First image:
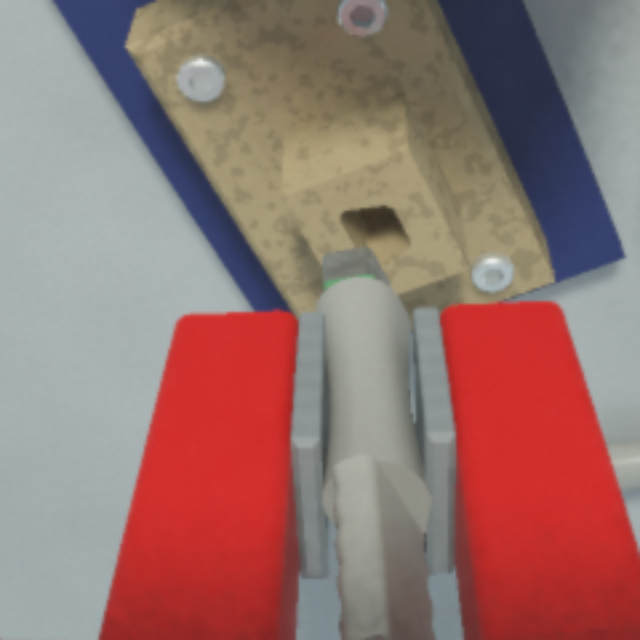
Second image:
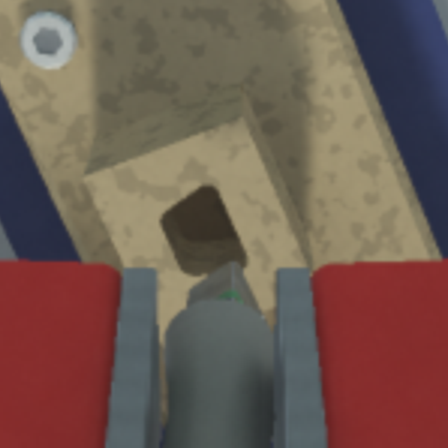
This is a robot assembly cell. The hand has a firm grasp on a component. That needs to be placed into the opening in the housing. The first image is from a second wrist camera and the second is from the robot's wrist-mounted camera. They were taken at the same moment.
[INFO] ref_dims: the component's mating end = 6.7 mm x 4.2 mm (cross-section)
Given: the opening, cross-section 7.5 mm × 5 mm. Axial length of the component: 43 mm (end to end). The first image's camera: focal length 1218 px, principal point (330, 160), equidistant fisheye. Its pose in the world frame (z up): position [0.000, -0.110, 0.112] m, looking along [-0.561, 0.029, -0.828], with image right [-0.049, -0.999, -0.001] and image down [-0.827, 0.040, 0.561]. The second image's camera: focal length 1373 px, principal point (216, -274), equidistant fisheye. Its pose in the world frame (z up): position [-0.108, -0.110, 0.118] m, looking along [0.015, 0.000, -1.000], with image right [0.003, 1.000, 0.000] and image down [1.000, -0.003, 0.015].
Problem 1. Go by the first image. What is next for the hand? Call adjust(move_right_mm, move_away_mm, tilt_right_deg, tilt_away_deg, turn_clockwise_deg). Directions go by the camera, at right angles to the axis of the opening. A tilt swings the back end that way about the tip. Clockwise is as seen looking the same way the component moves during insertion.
adjust(1.8, 2.0, -2, 5, 0)
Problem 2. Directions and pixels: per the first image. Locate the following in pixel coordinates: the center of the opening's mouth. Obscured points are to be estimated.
(377, 234)
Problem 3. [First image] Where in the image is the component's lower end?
(359, 273)
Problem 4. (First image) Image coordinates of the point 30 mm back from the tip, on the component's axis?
(381, 528)
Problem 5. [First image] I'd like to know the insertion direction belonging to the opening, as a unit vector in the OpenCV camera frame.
[0.00, -0.56, 0.83]
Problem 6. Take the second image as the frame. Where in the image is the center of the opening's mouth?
(201, 236)
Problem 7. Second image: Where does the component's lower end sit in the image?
(227, 306)
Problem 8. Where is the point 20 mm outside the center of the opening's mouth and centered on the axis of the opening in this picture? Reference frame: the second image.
(198, 357)
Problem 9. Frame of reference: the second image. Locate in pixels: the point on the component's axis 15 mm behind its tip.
(219, 427)
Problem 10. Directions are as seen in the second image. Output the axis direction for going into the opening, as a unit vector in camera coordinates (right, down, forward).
[0.00, -0.02, 1.00]
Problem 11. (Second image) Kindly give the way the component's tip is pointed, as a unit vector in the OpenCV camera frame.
[0.04, -0.10, 0.99]
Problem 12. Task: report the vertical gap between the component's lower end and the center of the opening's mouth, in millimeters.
8 mm
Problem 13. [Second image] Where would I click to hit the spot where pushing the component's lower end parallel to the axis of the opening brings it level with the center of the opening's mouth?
(226, 261)
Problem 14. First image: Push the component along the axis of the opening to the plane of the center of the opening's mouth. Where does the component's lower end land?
(357, 217)
